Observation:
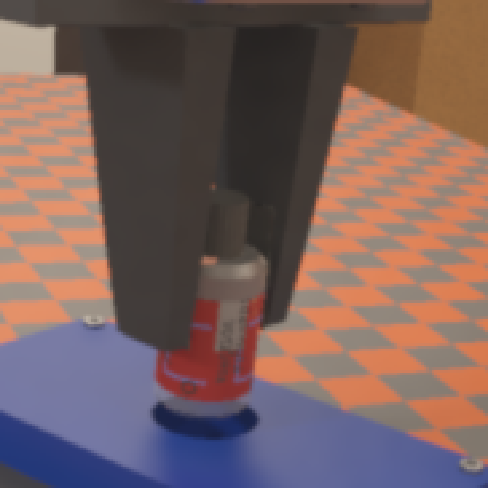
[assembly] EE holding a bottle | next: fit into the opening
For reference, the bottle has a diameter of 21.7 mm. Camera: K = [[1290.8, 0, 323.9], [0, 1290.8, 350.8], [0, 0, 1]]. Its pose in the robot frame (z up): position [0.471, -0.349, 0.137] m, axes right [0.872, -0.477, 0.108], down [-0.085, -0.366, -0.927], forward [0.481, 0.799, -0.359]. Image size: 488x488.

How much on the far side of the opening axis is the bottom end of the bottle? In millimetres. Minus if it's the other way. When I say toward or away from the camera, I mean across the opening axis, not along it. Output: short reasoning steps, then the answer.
Leading end at (201, 401), opening at (205, 415)
Gap along the axis ≈ 4.0 mm
Pushed straight in, it lands at (200, 417)
Its miss has a component of 2.2 px closer to the camera
Scale that way ≈ 1.85 px/mm
Offset = 2.2 / 1.85 = 1.2 mm
Answer: -1.2

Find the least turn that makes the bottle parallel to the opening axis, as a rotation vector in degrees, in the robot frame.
[-3, 0, 0]

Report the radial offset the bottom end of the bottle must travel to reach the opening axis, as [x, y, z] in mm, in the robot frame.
[1.6, 0.6, 0.0]

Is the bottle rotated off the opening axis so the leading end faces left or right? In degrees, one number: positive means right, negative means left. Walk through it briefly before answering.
Leading end at (201, 401)
30 mm back along its center line: (215, 276)
If it were straight, that would be at (211, 273)
The difference has a component of 3.5 px right
At about 4.69 px/mm, that's 3.5 / 4.69 = 0.7 mm
Its tail end leans asin(0.7 / 30) = 1° that way, so its leading end points left
Answer: -1

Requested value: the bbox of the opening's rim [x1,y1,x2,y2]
[151, 393, 259, 439]

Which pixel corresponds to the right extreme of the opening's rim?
(259, 419)

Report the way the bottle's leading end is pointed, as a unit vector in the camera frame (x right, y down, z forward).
[-0.14, 0.91, 0.40]

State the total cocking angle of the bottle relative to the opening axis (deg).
3°

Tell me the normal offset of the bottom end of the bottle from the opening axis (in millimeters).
1.7 mm
